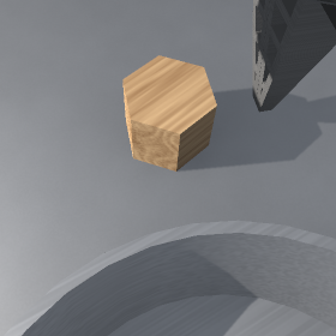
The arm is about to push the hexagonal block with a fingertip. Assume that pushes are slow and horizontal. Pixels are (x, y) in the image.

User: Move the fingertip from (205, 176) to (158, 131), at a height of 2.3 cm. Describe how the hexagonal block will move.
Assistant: It slides, and turns clockwise by about 20° (seen from above).
